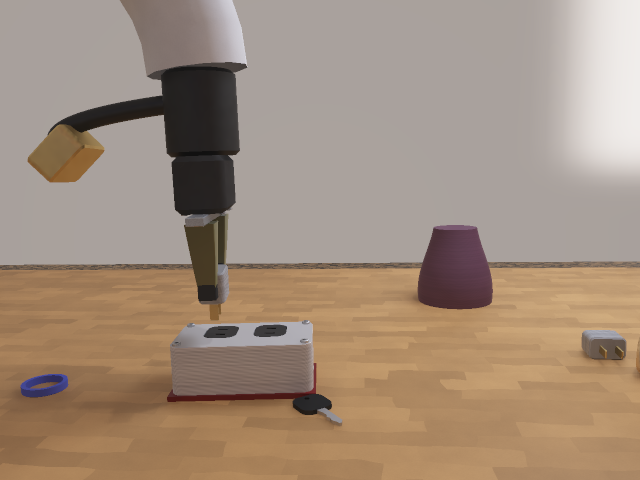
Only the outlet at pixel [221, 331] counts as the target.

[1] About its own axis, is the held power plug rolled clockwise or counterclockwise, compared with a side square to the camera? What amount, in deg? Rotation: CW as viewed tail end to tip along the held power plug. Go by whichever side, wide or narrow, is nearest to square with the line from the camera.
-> Clockwise, 10°
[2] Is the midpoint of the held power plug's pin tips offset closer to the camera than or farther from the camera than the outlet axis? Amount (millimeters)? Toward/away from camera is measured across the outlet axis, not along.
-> Unclear from this view: somewhere between 21.0 mm closer and 9.0 mm closer. I'd look again from closer, or from another side.
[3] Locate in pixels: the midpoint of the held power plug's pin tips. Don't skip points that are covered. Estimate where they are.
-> [215, 317]
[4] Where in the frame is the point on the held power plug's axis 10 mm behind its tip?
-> [215, 304]
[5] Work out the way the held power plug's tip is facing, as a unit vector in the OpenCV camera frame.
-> [0.02, 0.98, 0.21]
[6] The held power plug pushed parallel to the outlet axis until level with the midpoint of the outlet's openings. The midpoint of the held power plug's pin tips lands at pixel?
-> [217, 338]
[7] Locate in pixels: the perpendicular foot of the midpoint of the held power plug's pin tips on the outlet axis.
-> [220, 311]
